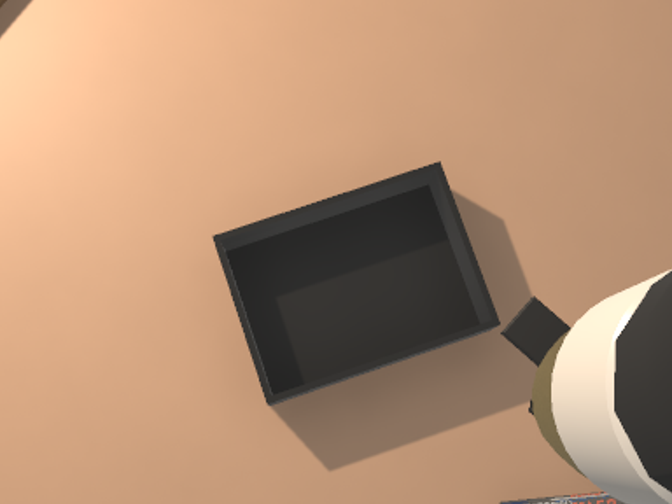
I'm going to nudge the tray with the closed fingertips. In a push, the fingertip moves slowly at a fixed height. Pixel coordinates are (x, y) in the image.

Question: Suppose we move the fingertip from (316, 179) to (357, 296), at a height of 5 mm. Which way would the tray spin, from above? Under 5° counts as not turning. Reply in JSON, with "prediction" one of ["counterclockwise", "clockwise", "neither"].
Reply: {"prediction": "neither"}

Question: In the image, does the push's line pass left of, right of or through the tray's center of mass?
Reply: Through it

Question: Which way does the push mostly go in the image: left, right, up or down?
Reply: down
